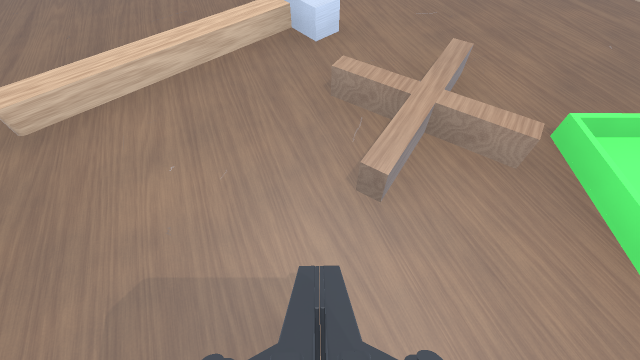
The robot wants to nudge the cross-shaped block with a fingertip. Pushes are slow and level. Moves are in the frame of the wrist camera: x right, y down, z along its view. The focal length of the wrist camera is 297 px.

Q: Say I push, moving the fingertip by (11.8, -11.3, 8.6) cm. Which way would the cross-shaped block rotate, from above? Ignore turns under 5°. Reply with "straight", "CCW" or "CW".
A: CCW

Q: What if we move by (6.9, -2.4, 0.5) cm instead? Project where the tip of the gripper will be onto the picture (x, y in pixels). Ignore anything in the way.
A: (483, 230)

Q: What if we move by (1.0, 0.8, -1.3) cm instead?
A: (346, 329)

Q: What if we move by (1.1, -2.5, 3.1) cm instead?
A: (341, 220)
